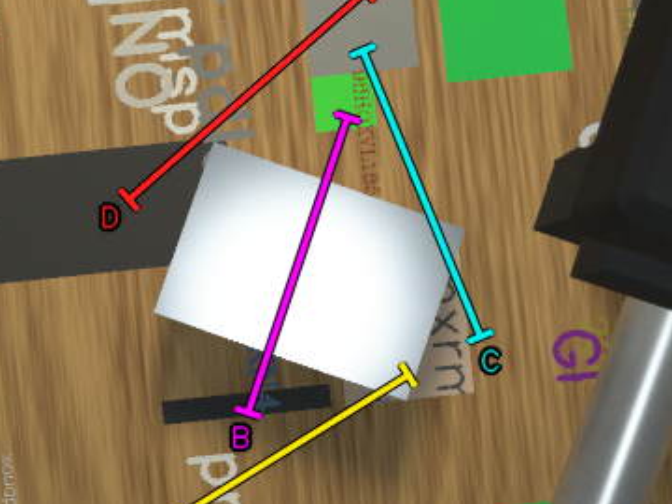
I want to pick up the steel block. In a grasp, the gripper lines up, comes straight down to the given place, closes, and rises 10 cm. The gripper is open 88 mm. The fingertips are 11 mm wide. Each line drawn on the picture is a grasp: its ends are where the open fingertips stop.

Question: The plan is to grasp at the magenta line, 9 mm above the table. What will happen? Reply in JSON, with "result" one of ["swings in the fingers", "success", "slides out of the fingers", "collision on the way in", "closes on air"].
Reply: {"result": "success"}
